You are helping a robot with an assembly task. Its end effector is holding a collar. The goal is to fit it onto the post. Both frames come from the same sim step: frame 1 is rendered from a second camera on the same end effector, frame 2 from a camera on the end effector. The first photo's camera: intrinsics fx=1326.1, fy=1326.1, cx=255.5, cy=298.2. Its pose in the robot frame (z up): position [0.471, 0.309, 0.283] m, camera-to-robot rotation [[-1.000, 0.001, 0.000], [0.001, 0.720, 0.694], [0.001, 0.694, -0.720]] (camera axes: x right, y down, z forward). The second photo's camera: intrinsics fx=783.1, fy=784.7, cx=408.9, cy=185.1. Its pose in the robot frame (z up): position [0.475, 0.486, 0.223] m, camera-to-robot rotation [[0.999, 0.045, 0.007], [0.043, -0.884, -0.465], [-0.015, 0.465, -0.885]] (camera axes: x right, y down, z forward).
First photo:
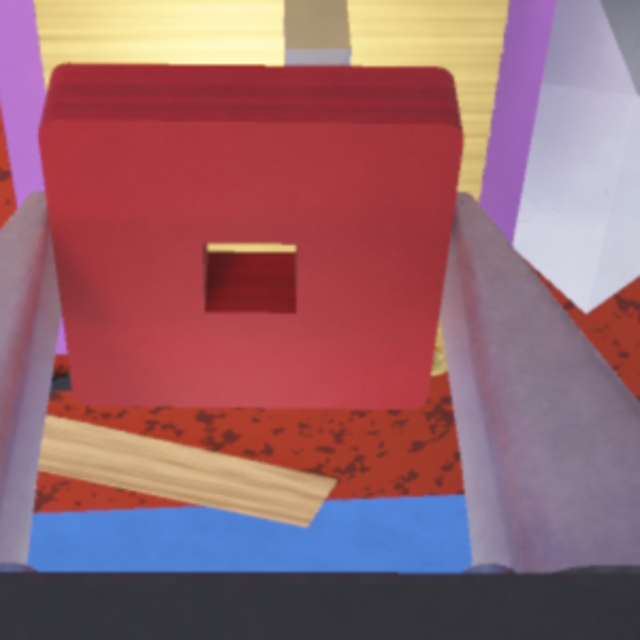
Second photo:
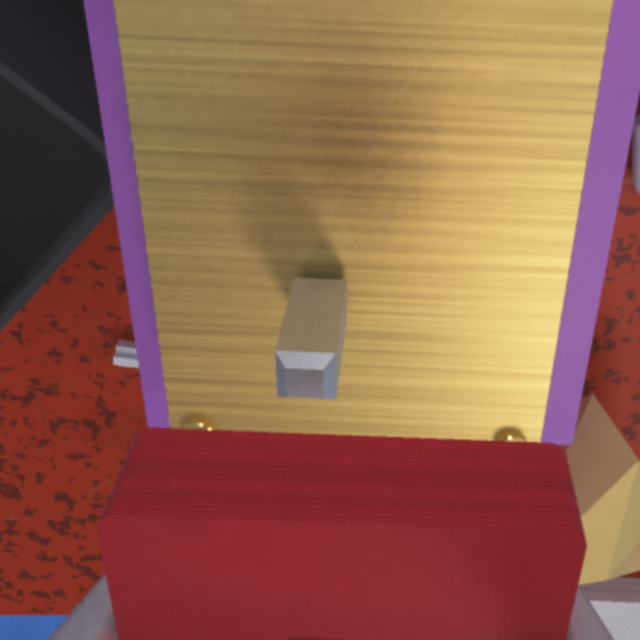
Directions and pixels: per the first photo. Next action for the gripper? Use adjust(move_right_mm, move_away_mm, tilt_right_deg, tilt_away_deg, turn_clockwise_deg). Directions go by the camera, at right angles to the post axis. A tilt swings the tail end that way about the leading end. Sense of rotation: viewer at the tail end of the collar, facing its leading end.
adjust(8.6, 1.6, 1, 0, 0)
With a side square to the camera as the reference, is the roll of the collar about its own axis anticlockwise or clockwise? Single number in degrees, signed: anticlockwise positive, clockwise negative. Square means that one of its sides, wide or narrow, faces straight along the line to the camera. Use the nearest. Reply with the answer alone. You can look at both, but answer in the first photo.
+1
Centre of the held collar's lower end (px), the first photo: (251, 218)
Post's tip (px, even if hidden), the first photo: (318, 83)
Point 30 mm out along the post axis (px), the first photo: (327, 234)
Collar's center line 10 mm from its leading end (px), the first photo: (250, 277)
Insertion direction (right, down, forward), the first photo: [0.00, -0.69, 0.72]
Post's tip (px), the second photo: (304, 383)
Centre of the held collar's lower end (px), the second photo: (348, 576)
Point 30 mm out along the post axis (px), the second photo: (267, 576)
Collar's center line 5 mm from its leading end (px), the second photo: (345, 619)
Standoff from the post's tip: 28.6 mm
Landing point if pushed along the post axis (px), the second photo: (365, 392)
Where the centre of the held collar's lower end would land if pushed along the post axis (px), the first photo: (252, 75)
